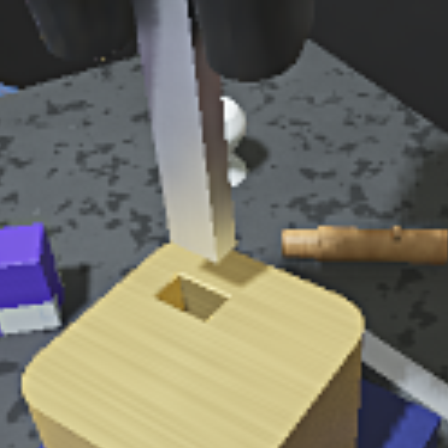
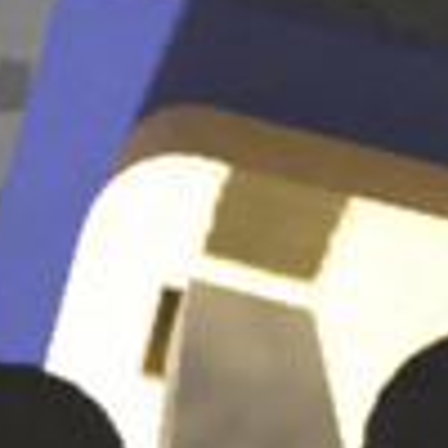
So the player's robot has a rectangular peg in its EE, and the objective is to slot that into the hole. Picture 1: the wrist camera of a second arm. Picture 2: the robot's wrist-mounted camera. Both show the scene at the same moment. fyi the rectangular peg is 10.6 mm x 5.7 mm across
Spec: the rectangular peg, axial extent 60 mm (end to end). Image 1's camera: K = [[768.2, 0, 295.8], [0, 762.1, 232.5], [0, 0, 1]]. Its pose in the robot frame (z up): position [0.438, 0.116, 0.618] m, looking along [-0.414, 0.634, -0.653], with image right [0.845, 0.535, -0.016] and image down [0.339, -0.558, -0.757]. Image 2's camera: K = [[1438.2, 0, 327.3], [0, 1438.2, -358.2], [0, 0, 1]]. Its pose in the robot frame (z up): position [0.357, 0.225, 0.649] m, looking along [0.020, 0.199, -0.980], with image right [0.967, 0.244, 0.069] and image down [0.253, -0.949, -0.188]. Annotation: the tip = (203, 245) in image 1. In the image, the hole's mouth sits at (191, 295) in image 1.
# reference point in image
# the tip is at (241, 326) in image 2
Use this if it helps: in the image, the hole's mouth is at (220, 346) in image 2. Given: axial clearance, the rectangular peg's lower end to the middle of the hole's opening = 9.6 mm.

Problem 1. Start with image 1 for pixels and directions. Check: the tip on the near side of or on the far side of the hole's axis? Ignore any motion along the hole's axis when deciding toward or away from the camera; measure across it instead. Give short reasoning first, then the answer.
Image 1: tip at (203, 245), hole at (191, 295)
Image 2: tip at (241, 326), hole at (220, 346)
Let g be the gap along the axis, d the offset away from image 1's camera, and s the offset to the right in image 1
s ≈ 3.5 mm
In image 1 it looks 8.7 mm out along the axis: 0.71 g + 0.7 d - 0.01 s = 8.7
In image 2 it looks -1.5 mm out along the axis: 0.26 g - 0.84 d - 0.47 s = -1.5
Solving: g = 9.6 mm, d = 2.8 mm
So: far side
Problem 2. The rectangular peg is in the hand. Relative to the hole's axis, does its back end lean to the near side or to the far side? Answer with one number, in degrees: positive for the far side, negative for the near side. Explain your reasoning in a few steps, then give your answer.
If it were straight, the rectangular peg would be seen about 49° from end-on
It's seen about 49° from end-on
Its back end leans 49 - 49 = 0°
So: 0
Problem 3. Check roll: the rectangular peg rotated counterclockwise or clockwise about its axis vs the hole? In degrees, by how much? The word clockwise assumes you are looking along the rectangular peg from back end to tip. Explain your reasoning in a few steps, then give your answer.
Across its tip, its midline runs from (183, 236) to (224, 255)
Matched to the hole, that would run from (183, 237) to (224, 255)
So it's rolled about 1° clockwise
So: clockwise, 1°
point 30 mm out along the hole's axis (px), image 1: (171, 166)
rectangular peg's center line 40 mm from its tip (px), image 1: (178, 46)
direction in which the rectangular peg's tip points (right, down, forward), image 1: [0.02, 0.76, 0.65]
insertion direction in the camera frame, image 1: [0.02, 0.76, 0.65]
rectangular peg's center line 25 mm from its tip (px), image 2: (246, 435)
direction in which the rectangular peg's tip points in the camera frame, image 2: [-0.07, 0.19, 0.98]
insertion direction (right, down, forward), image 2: [-0.07, 0.19, 0.98]
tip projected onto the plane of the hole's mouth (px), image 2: (240, 295)
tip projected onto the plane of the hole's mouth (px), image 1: (208, 283)
